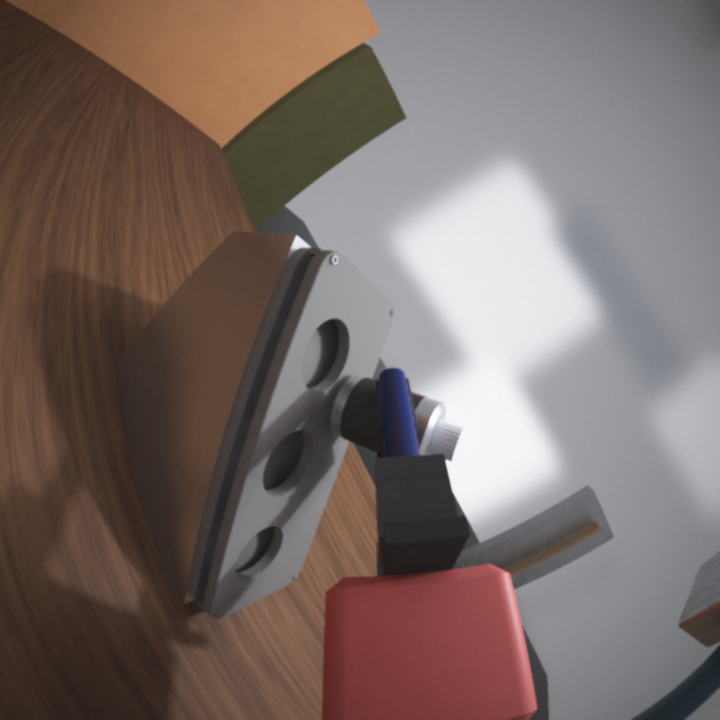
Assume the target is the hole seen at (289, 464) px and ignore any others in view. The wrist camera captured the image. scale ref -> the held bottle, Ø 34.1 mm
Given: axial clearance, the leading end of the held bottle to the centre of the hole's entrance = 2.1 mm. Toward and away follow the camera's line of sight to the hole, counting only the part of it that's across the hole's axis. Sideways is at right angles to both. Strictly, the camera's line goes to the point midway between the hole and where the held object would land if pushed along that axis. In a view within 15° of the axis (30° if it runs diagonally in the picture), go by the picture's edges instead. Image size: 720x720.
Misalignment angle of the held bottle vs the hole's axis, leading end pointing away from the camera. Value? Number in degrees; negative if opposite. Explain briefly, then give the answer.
If it were straight, the held bottle would be seen about 63° from end-on
It's seen about 65° from end-on
Its back end leans 65 - 63 = 2° away from the camera, so its leading end points toward the camera
So: -2
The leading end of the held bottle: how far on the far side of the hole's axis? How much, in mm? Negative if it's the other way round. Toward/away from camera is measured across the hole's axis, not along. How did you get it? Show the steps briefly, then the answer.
Leading end at (345, 404), hole at (289, 464)
Gap along the axis ≈ 2.1 mm
Pushed straight in, it lands at (342, 403)
Its miss has a component of 20.1 px away from the camera
Scale that way ≈ 1.0 px/mm
Offset = 20.1 / 1.0 = 20.1 mm
So: 20.1
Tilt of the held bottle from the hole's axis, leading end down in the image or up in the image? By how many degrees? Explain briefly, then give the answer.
Leading end at (345, 404)
50 mm back along its center line: (435, 437)
If it were straight, that would be at (433, 440)
The difference has a component of 4.0 px up in the image
At about 2.1 px/mm, that's 4.0 / 2.1 = 1.9 mm
Its back end leans asin(1.9 / 50) = 2° that way, so its leading end points down in the image
So: down, 2°
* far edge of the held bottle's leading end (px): (355, 411)
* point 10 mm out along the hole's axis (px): (306, 473)
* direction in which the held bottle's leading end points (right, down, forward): [-0.86, -0.27, 0.43]
